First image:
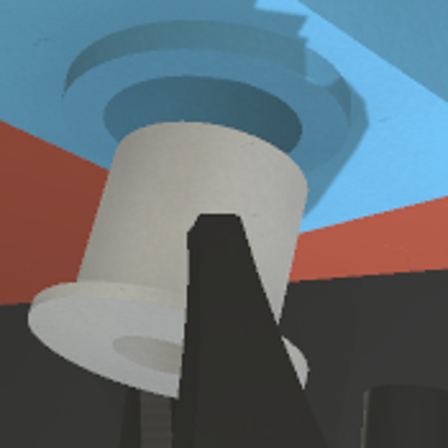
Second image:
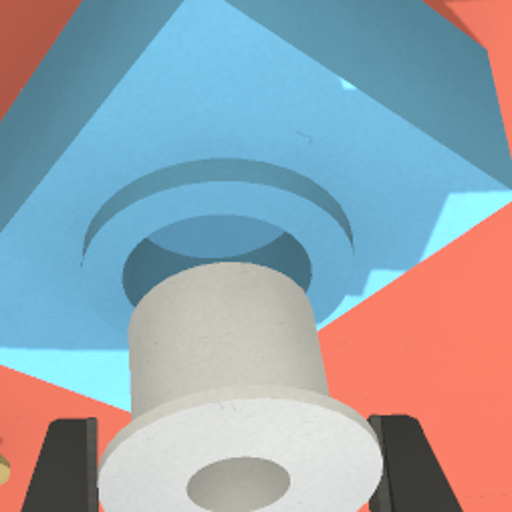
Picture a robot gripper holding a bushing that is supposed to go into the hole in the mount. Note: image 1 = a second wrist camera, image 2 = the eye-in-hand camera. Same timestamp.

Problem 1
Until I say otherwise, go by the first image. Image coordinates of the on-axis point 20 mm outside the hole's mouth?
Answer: [183, 256]
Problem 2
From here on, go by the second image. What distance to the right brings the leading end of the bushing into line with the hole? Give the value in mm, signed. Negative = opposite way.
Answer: -0.5
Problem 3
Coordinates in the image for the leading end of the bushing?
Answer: [219, 331]
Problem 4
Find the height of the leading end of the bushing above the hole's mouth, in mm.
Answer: 7.9
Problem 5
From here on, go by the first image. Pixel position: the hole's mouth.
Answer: [200, 128]
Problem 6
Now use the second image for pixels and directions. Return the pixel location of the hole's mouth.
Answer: [215, 280]
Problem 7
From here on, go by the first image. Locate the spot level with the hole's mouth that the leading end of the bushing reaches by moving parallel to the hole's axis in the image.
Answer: [215, 128]
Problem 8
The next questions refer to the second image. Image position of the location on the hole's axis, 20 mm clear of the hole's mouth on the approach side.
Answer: [217, 392]
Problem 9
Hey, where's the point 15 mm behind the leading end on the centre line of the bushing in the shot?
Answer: [229, 409]
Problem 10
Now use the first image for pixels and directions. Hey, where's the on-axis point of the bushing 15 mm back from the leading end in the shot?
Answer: [184, 271]
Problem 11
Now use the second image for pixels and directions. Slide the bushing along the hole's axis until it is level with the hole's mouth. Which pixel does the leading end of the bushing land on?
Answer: [219, 289]
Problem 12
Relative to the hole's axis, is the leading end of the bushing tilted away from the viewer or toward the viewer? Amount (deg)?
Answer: 6.7° away
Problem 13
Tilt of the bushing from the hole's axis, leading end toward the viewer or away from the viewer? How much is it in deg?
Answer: 6.7° away
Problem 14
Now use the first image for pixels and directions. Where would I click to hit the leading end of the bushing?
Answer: [209, 177]
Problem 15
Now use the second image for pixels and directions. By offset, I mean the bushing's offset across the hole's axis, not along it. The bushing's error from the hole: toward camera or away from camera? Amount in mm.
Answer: Away from camera, 2.1 mm.
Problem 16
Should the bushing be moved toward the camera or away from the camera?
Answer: toward the camera
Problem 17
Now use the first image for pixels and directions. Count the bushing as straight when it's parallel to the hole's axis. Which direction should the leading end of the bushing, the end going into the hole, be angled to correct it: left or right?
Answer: left
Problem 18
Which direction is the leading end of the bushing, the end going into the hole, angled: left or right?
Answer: right
